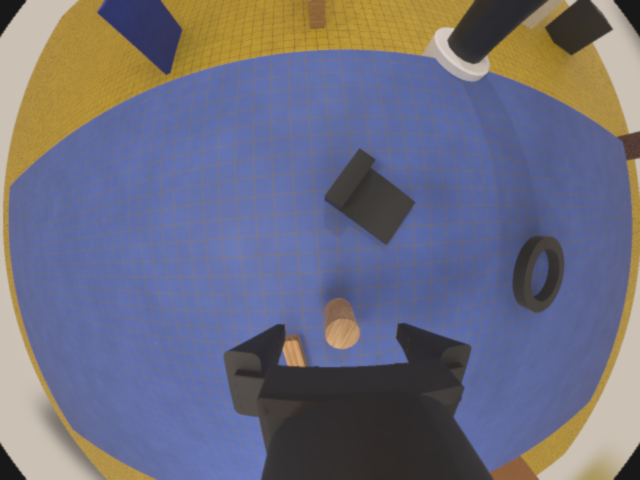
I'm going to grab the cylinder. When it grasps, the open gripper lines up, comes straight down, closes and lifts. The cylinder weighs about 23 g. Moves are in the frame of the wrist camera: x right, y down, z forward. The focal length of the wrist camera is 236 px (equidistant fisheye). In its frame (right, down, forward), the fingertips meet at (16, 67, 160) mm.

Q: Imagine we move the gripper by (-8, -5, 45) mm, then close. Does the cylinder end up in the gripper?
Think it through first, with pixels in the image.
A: Open fingertips: (283, 307) and (373, 308)
Their height above the table: 38 mm
Way in: clear.
The fingers overlap it by 19 mm from their tips.
They only catch its edge, so the first finger pushes it aside.
Answer: No
